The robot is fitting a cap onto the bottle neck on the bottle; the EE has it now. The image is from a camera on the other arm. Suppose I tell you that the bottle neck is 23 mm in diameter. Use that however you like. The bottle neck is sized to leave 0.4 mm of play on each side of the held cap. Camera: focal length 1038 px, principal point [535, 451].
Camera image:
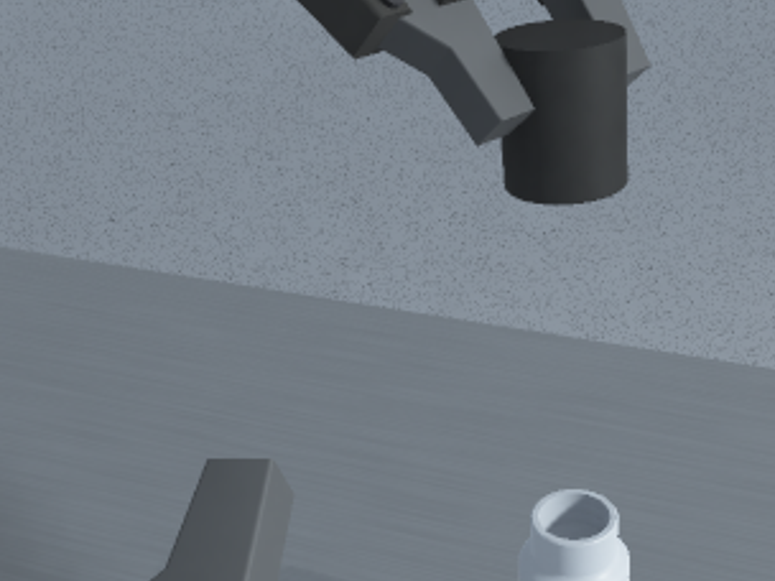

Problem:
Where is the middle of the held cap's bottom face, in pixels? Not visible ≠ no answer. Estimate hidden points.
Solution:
[566, 182]
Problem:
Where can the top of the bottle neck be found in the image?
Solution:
[574, 515]
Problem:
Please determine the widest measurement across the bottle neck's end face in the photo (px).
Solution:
84 px
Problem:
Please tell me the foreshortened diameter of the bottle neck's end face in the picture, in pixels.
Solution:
55 px
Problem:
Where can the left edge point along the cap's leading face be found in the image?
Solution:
[504, 185]
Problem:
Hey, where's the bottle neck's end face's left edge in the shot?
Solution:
[532, 515]
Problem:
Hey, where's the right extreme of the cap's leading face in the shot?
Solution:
[627, 179]
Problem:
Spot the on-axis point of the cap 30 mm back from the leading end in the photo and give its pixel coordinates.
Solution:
[559, 36]
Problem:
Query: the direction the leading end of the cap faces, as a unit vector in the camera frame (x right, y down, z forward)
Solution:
[0.06, 0.83, 0.56]
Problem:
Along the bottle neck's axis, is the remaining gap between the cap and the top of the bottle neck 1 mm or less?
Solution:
No
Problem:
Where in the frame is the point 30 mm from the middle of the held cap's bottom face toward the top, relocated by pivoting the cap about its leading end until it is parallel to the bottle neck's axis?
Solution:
[565, 38]
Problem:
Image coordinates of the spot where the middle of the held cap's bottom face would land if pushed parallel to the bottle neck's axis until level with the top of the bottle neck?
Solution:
[567, 499]
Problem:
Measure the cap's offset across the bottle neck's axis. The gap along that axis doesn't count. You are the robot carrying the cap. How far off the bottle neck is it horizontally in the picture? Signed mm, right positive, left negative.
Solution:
-1.9 mm
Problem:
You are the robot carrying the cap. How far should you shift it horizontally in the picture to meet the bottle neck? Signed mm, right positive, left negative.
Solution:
+1.9 mm
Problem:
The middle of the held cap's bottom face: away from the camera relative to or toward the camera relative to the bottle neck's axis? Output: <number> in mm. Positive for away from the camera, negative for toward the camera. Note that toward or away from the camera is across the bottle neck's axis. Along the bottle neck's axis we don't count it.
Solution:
6.7
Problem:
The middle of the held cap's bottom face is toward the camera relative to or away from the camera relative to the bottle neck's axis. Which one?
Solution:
Away
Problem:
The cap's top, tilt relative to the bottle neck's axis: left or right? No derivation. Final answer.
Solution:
Left
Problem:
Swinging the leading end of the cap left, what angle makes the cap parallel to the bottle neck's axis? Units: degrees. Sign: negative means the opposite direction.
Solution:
2
